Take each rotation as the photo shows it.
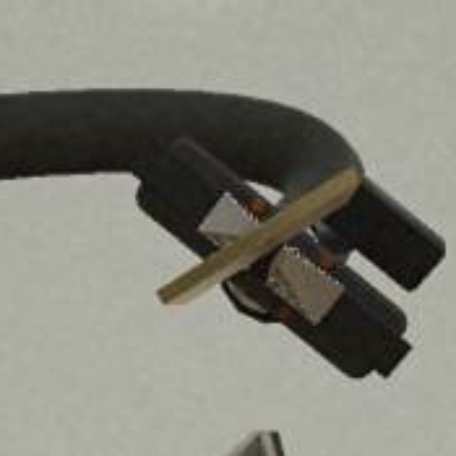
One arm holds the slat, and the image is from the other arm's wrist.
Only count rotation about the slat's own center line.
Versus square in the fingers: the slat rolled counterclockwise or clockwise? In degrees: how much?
20° clockwise
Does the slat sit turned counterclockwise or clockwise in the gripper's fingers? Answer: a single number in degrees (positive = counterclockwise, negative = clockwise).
-20
